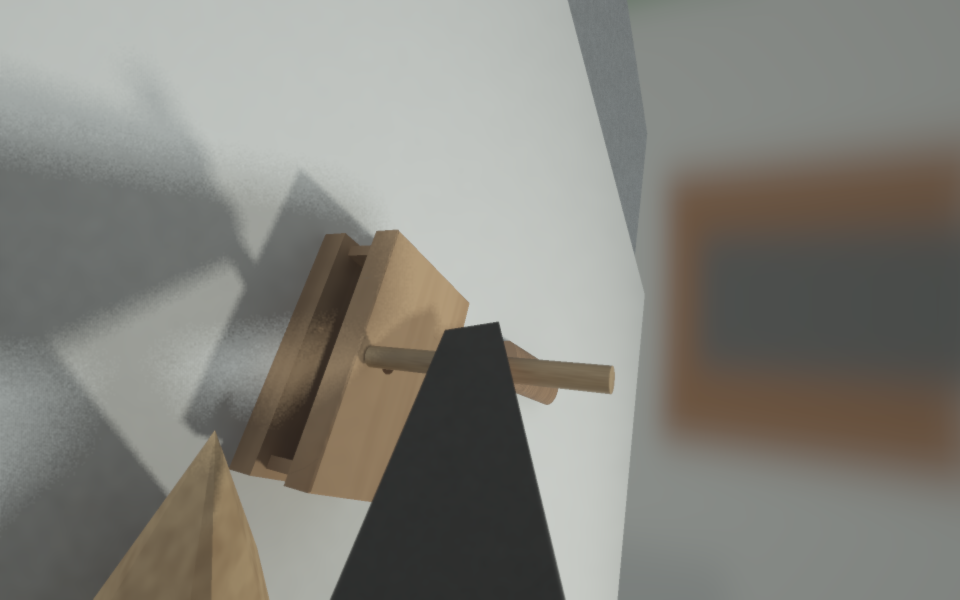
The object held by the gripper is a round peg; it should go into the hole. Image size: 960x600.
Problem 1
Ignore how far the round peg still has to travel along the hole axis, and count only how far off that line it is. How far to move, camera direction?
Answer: 8.2 mm away from the camera.
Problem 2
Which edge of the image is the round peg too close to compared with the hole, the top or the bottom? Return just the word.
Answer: top
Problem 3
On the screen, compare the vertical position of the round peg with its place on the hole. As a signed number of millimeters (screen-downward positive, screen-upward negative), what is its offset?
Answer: -1.3 mm
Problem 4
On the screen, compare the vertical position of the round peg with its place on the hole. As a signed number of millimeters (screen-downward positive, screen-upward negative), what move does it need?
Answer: +1.3 mm
